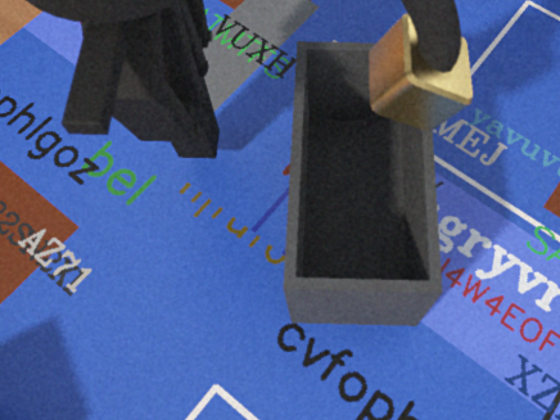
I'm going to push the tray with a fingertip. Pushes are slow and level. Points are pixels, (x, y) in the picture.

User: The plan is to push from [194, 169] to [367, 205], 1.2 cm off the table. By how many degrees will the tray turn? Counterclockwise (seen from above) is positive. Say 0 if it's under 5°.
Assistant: 0
